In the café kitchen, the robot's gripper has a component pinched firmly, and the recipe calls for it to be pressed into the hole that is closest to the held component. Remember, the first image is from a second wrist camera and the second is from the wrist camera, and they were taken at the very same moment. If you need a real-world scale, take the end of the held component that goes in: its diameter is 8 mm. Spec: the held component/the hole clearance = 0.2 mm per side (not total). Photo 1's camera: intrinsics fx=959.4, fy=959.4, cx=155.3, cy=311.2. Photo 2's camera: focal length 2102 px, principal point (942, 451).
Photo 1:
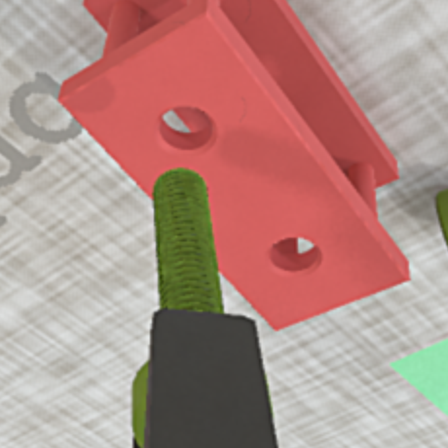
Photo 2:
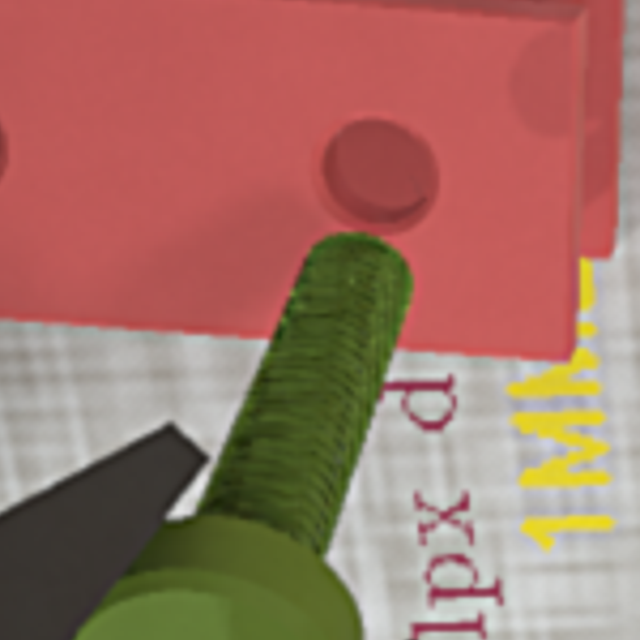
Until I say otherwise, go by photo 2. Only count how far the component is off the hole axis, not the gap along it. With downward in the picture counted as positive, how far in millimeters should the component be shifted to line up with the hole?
-2.7 mm
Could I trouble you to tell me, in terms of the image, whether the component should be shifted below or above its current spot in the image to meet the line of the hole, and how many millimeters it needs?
Above, 2.7 mm
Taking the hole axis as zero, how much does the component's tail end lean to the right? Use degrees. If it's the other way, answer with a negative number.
1.1
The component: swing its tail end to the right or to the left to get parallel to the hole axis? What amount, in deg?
Left, 1.1°
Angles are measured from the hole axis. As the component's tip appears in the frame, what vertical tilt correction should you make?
Tip tilted down
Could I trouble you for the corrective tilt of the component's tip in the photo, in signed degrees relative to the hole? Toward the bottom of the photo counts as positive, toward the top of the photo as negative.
+10.7°
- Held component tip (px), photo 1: (179, 189)
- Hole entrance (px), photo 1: (185, 132)
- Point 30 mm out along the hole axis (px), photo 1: (170, 270)
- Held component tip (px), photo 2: (359, 278)
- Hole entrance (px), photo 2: (374, 174)
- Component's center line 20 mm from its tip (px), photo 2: (300, 432)
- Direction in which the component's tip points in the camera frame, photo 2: [-0.04, -0.55, 0.83]
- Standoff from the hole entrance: 17.7 mm
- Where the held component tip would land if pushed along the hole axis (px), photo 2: (410, 207)
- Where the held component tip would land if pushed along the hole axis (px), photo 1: (188, 113)
